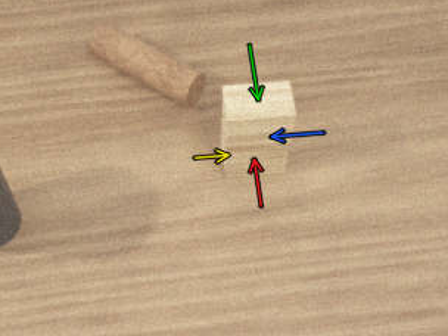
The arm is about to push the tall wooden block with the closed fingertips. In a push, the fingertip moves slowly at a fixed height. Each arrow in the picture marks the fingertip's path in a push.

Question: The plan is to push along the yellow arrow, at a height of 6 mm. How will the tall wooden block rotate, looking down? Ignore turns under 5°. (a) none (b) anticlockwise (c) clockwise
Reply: a
